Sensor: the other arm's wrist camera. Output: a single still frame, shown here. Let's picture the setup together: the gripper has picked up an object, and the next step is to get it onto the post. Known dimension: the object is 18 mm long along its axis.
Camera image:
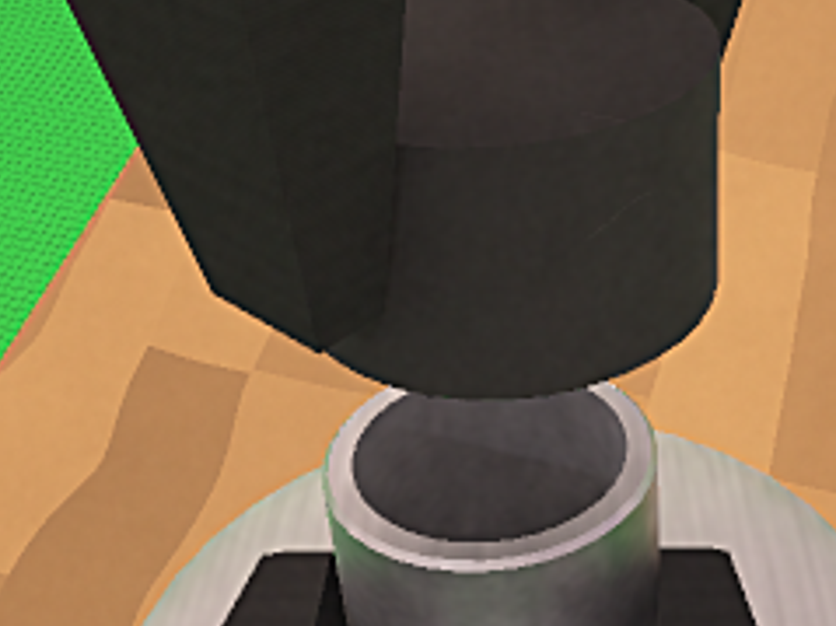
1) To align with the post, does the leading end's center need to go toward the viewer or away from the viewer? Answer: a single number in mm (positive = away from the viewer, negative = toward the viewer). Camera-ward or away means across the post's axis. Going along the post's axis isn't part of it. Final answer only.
+0.4
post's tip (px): (490, 449)
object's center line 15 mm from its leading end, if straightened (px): (495, 92)
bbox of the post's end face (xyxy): [327, 357, 650, 560]
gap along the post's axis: 15.9 mm
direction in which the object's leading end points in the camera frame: [0.03, 0.85, 0.53]

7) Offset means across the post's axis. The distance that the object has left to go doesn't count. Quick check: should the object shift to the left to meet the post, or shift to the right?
It should shift to the left.

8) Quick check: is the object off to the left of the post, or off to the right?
It's off to the right.
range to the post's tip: 11.5 cm
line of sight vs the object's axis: 59 degrees
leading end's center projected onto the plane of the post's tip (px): (524, 448)
